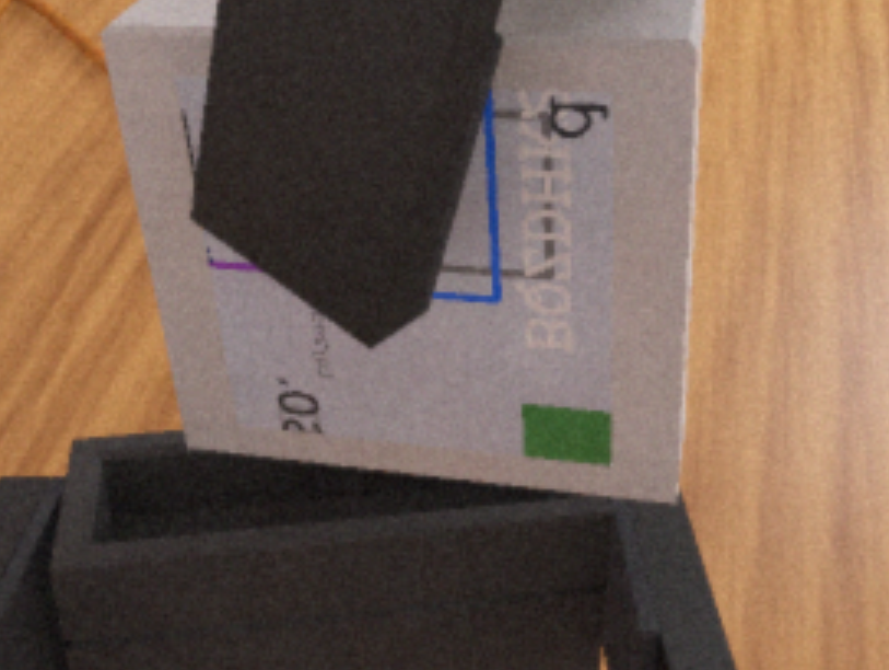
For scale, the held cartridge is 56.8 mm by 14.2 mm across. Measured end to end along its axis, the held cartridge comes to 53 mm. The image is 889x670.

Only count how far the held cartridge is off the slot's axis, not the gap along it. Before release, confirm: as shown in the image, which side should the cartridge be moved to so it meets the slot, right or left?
Left
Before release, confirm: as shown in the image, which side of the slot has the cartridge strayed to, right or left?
Right
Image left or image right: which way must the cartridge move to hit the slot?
Image left
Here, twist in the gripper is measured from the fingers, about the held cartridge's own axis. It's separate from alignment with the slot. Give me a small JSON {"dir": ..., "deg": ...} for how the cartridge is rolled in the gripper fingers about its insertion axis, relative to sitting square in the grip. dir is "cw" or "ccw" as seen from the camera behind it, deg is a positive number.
{"dir": "ccw", "deg": 23.7}
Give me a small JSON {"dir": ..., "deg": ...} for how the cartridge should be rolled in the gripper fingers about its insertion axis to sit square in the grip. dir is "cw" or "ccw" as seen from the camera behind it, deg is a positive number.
{"dir": "cw", "deg": 23.7}
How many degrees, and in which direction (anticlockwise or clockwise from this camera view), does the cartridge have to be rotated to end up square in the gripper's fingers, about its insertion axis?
23.7°, clockwise
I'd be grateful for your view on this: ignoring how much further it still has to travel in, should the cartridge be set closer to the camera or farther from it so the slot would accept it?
farther
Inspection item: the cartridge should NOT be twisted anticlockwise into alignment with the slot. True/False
False
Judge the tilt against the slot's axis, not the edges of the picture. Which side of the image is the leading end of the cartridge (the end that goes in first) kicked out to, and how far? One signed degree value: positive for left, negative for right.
-3.8°
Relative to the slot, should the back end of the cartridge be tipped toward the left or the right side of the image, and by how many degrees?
Toward the right side, 3.8 degrees
